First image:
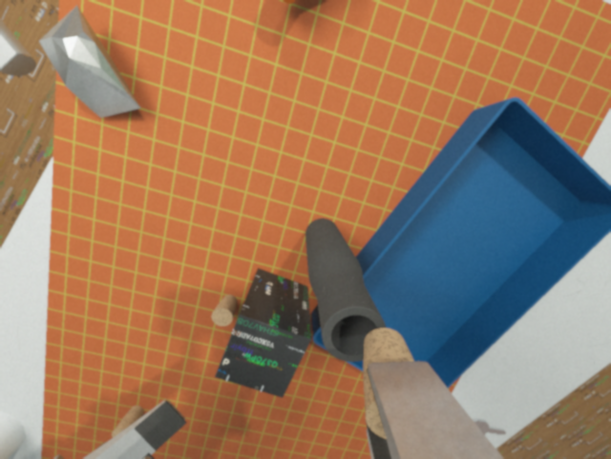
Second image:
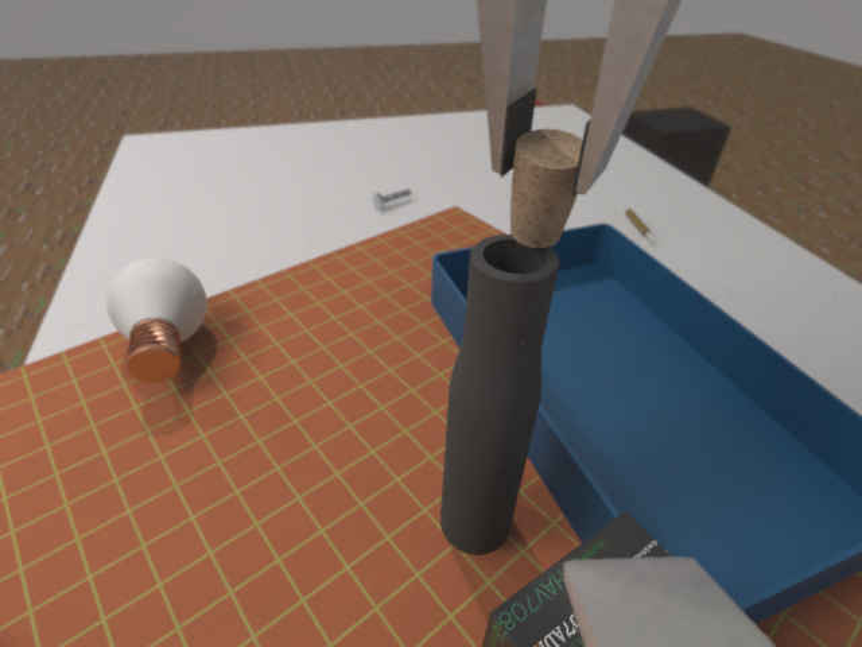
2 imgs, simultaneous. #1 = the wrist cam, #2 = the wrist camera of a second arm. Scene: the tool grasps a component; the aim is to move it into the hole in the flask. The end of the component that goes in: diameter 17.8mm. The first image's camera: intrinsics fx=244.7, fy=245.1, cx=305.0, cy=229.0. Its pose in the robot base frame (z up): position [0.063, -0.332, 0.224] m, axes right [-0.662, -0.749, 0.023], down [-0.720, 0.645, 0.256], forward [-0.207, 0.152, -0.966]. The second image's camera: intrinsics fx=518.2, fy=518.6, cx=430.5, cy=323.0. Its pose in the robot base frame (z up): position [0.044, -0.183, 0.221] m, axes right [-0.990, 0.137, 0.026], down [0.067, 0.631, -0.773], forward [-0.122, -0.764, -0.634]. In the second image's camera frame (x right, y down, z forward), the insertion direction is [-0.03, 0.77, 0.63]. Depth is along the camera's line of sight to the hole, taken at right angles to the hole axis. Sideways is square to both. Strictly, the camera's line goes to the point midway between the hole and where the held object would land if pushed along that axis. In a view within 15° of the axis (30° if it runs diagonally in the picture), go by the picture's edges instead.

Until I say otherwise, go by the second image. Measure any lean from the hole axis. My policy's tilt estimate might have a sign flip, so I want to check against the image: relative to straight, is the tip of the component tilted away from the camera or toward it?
The tip is tilted away from the camera.
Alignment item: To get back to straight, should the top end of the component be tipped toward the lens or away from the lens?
The top end should be tipped 10° away from the lens.
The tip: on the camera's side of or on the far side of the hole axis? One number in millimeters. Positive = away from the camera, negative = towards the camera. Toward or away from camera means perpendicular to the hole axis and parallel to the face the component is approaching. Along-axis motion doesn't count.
9.4
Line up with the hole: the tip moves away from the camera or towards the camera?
towards
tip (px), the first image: (383, 343)
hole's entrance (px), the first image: (354, 335)
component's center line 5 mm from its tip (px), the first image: (386, 354)
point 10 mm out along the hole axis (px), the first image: (360, 354)
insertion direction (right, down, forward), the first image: [-0.02, -0.26, 0.97]
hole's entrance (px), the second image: (515, 255)
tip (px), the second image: (535, 231)
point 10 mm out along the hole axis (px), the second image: (519, 224)
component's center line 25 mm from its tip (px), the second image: (551, 155)
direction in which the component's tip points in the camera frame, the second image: [-0.01, 0.65, 0.76]
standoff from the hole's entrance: 3.5 mm
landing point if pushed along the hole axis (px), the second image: (533, 241)
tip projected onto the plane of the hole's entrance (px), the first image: (380, 337)
